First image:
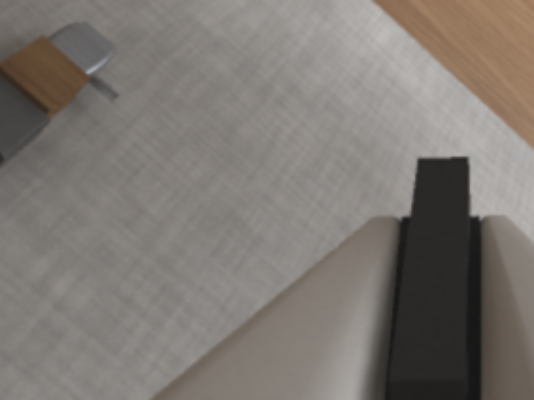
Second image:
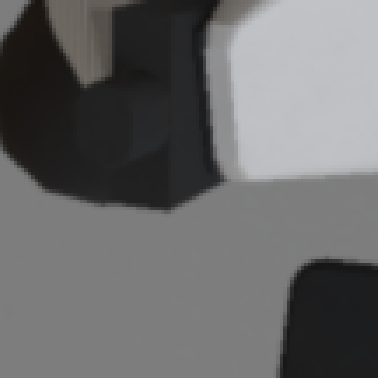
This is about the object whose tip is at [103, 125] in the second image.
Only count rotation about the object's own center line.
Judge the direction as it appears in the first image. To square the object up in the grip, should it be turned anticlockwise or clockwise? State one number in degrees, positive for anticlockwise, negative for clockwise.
0
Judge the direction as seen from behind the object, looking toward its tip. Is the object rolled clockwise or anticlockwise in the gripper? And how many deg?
0°
